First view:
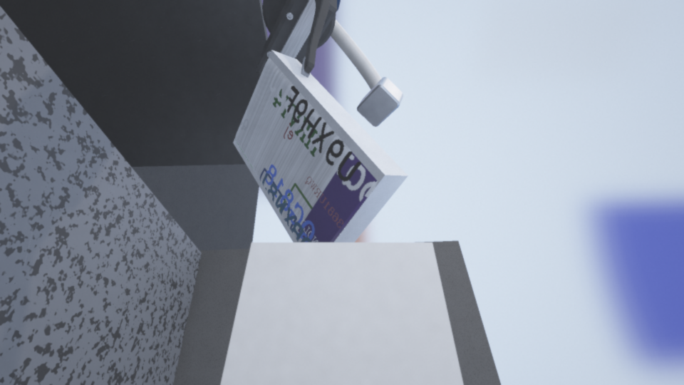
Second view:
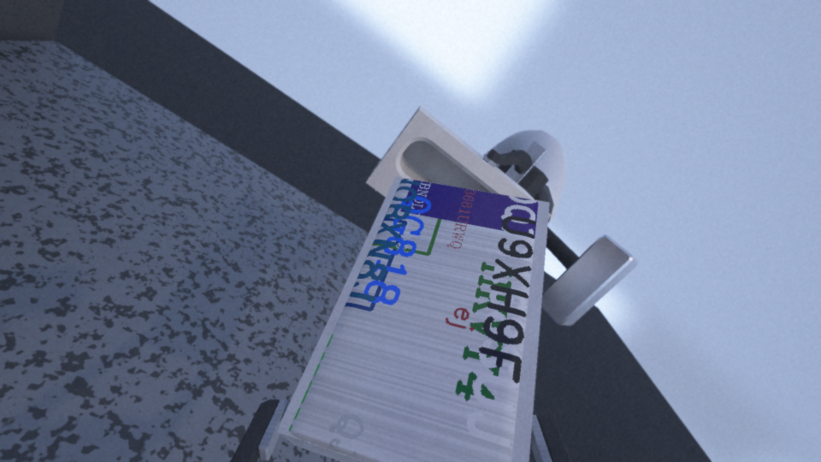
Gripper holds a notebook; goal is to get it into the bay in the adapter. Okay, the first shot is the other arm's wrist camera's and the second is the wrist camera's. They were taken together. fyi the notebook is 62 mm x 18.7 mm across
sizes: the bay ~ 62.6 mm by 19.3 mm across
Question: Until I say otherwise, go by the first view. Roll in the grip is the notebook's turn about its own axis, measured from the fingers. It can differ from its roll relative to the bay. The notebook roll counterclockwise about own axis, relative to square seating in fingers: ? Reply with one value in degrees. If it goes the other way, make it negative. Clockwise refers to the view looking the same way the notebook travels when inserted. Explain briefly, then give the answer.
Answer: Across its tip, its midline runs from [323, 269] to [396, 176]
Square in the fingers, that would run from [326, 268] to [393, 176]
So it's rolled about 4° counterclockwise
So: 4
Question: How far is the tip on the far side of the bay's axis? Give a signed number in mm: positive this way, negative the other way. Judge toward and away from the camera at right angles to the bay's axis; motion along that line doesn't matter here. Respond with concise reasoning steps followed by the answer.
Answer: The first view: tip at [356, 227], bay at [349, 312]
The second view: tip at [466, 203], bay at [454, 188]
Let g be the gap along the axis, d the offset away from the first view's camera, and s the offset to the right in the first view
s ≈ 3.4 mm
In the first view it looks 35.0 mm out along the axis: 0.94 g - 0.33 d = 35.0
In the second view it looks 7.4 mm out along the axis: 0.25 g - 0.83 d - 0.5 s = 7.4
Solving: g = 37.3 mm, d = 0.3 mm
So: 0.3
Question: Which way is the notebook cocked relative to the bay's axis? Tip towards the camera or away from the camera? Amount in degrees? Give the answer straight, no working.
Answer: away, 8 degrees
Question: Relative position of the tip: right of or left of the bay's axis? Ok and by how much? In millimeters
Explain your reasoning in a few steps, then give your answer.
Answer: Tip at [356, 227], bay at [349, 312]
Gap along the axis ≈ 37.2 mm
Pushed straight in, it lands at [359, 313]
Its miss has a component of 9.4 px right
Scale that way ≈ 2.75 px/mm
Offset = 9.4 / 2.75 = 3.4 mm
So: right, 3.4 mm
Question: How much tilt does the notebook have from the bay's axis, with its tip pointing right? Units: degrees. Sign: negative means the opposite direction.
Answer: 32
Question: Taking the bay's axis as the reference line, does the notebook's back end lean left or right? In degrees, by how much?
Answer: left, 32 degrees
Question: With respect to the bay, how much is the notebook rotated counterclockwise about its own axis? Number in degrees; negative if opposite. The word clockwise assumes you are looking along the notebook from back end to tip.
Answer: 35
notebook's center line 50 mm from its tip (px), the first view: [301, 155]
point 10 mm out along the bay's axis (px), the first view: [349, 286]
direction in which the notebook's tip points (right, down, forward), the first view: [0.54, 0.69, -0.48]
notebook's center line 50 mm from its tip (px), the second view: [437, 309]
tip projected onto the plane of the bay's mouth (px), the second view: [458, 183]
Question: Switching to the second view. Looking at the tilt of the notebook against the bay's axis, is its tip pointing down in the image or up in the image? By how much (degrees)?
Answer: up, 29 degrees
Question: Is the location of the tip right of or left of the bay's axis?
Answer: right
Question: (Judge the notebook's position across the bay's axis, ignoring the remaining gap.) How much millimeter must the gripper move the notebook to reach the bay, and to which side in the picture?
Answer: 1.9 mm to the left
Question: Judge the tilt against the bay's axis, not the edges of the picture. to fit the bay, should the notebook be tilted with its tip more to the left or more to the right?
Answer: left
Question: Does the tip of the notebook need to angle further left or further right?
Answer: Further left
